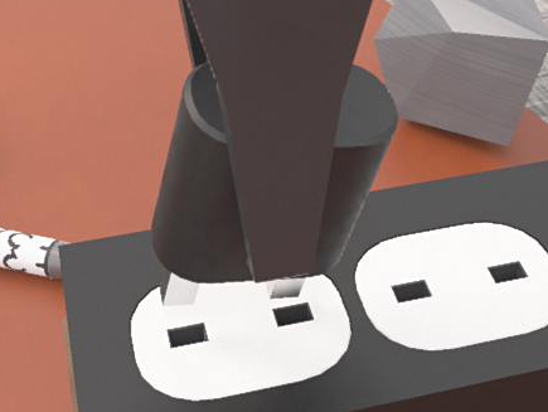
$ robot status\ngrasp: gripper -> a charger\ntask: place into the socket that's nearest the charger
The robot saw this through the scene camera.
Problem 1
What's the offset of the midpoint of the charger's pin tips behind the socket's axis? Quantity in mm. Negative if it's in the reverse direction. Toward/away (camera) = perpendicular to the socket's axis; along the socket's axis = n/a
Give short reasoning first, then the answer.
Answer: Tip at (229, 295), socket at (240, 324)
Gap along the axis ≈ 6.7 mm
Pushed straight in, it lands at (231, 318)
Its miss has a component of 7.1 px away from the viewer
Scale that way ≈ 3.5 px/mm
Offset = 7.1 / 3.5 = 2.0 mm
Final answer: 2.0

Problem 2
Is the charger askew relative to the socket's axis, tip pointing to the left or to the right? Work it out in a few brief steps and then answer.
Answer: Tip at (229, 295)
10 mm back along its center line: (239, 265)
If it were straight, that would be at (226, 258)
The difference has a component of 12.2 px to the right
At about 5.11 px/mm, that's 12.2 / 5.11 = 2.4 mm
Its back end leans asin(2.4 / 10) = 14° that way, so its tip points to the left
Final answer: Left

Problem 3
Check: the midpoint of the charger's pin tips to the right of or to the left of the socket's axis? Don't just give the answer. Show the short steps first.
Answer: Tip at (229, 295), socket at (240, 324)
Gap along the axis ≈ 6.7 mm
Pushed straight in, it lands at (231, 318)
Its miss has a component of 8.7 px to the left
Scale that way ≈ 4.89 px/mm
Offset = 8.7 / 4.89 = 1.8 mm
Final answer: Left

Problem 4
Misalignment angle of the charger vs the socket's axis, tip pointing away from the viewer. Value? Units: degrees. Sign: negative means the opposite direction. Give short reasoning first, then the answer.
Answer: Tip at (229, 295)
10 mm back along its center line: (239, 265)
If it were straight, that would be at (226, 258)
The difference has a component of 6.1 px toward the viewer
At about 3.46 px/mm, that's 6.1 / 3.46 = 1.8 mm
Its back end leans asin(1.8 / 10) = 10° that way, so its tip points away from the viewer
Final answer: 10

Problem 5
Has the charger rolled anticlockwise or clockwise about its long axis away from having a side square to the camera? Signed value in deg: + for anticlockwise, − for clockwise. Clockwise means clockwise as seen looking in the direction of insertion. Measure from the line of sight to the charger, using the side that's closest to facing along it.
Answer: 26

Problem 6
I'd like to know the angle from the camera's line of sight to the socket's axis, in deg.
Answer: 44°

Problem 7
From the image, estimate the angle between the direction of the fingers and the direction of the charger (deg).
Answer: 18°
